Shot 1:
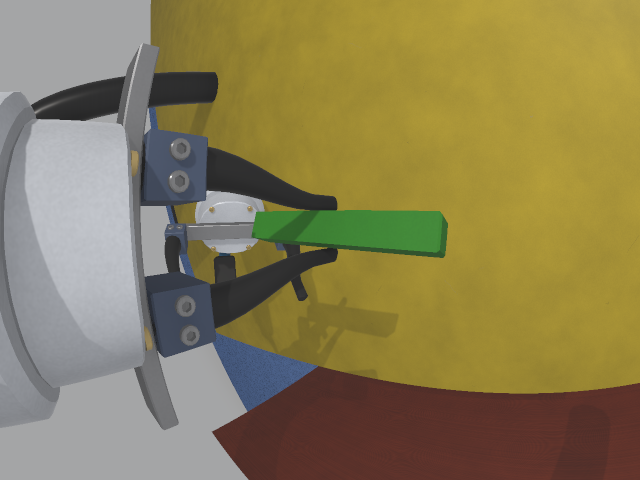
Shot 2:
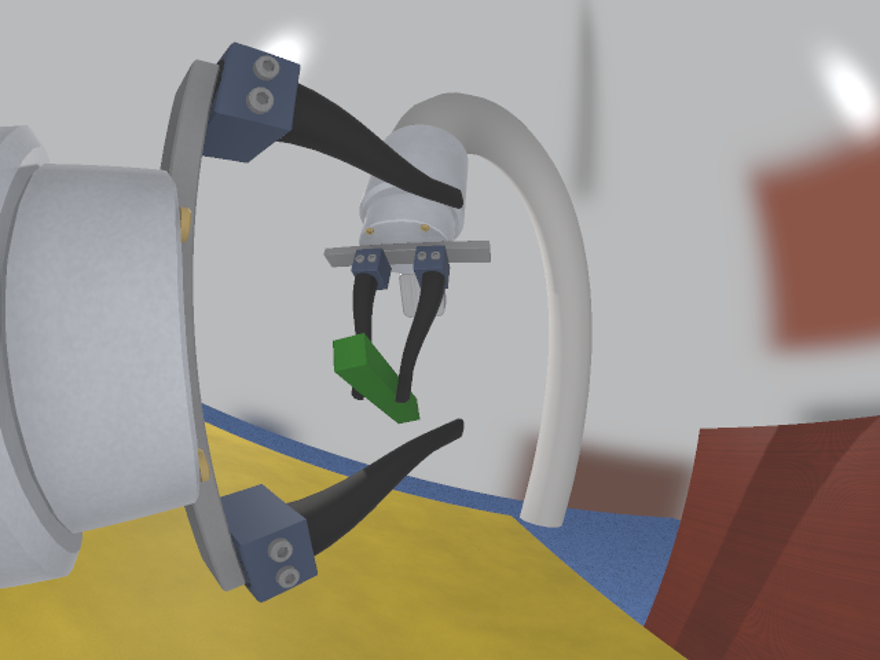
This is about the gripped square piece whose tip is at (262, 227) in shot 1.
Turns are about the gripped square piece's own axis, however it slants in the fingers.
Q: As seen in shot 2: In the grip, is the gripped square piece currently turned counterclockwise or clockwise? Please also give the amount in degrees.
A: 15° counterclockwise
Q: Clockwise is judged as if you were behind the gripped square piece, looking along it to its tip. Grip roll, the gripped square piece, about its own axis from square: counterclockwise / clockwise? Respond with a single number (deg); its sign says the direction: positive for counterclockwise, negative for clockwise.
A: -15
